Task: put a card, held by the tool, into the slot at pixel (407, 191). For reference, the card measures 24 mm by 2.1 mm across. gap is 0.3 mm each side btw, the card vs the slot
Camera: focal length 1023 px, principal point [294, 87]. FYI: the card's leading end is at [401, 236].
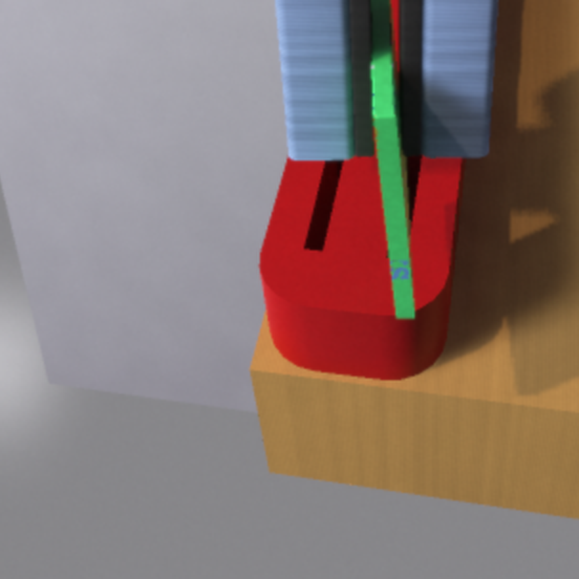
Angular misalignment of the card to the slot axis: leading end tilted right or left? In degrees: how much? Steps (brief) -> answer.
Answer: Leading end at [401, 236]
30 mm back along its center line: [382, 48]
If it were straight, that would be at [398, 43]
The difference has a component of 15.4 px left
At about 9.84 px/mm, that's 15.4 / 9.84 = 1.6 mm
Its back end leans asin(1.6 / 30) = 3° that way, so its leading end points right
Answer: 3° right
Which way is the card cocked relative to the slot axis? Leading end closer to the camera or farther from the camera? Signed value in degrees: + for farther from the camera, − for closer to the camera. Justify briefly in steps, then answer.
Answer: If it were straight, the card would be seen about 40° from end-on
It's seen about 39° from end-on
Its back end leans 40 - 39 = 1° closer to the camera, so its leading end points farther from the camera
Answer: +1
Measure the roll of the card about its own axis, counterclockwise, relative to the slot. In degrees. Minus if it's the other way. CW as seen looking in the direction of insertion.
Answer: +9
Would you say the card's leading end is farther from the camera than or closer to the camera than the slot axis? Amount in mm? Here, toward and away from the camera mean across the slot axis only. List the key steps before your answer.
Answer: Leading end at [401, 236], slot at [407, 191]
Gap along the axis ≈ 12.2 mm
Pushed straight in, it lands at [402, 297]
Its miss has a component of 105.9 px closer to the camera
Scale that way ≈ 5.68 px/mm
Offset = 105.9 / 5.68 = 18.6 mm
Answer: 18.6 mm closer
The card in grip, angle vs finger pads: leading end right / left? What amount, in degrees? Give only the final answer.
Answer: 4° right
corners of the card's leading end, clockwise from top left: [389, 164], [406, 163], [415, 318], [396, 319]
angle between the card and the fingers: 7°
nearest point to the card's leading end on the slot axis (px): [406, 129]
